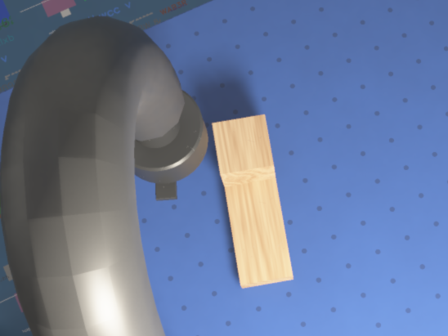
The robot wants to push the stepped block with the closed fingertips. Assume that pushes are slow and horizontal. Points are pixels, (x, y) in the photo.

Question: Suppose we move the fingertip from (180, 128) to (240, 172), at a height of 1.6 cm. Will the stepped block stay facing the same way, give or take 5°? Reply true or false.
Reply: false
